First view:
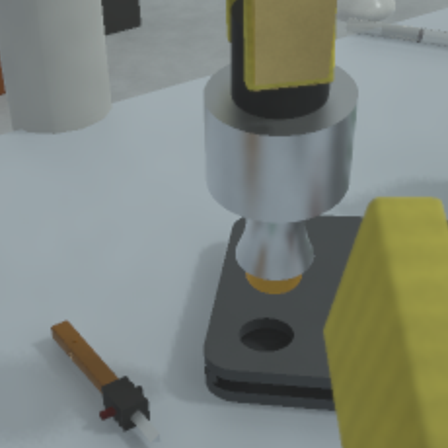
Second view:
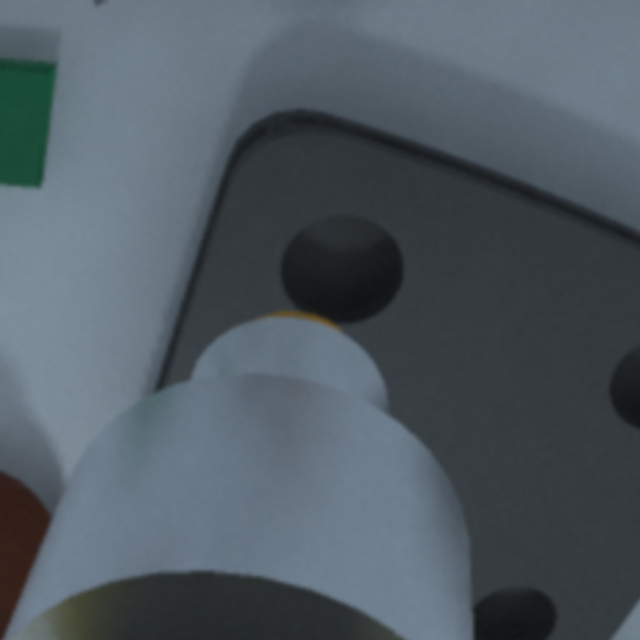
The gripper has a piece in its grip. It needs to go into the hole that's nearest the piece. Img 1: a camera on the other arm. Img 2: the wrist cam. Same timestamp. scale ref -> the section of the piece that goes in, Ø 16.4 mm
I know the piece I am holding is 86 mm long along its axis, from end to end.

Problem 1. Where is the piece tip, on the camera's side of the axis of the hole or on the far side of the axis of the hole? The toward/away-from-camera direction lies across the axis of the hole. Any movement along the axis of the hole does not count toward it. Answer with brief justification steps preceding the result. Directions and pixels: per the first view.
The first view: tip at (273, 275), hole at (266, 334)
The second view: tip at (293, 369), hole at (342, 271)
Let g be the gap along the axis, d the offset away from the first view's camera, and s the offset to the right in the first view
s ≈ 2.4 mm
In the first view it looks 17.4 mm out along the axis: 0.78 g + 0.62 d = 17.4
In the second view it looks -9.0 mm across the axis (right is positive): 0.87 d - 0.5 s = -9.0
Solving: g = 29.4 mm, d = -9.0 mm
Answer: camera's side
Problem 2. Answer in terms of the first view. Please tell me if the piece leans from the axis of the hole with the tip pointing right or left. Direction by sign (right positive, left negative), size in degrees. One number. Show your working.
Tip at (273, 275)
50 mm back along its center line: (278, 136)
If it were straight, that would be at (273, 121)
The difference has a component of 4.8 px right
At about 3.86 px/mm, that's 4.8 / 3.86 = 1.2 mm
Its rear end leans asin(1.2 / 50) = 1° that way, so its tip points left
Answer: -1
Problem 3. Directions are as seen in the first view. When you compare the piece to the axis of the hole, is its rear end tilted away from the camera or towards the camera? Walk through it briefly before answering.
Tip at (273, 275)
50 mm back along its center line: (278, 136)
If it were straight, that would be at (273, 121)
The difference has a component of 12.9 px towards the camera
At about 1.65 px/mm, that's 12.9 / 1.65 = 7.8 mm
Its rear end leans asin(7.8 / 50) = 9° that way, so its tip points away from the camera
Answer: towards
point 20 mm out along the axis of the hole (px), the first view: (265, 283)
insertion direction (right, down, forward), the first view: [0.10, 0.84, 0.54]
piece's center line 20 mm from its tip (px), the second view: (278, 457)
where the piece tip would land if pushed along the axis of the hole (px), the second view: (276, 273)
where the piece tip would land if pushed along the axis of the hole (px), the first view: (273, 352)
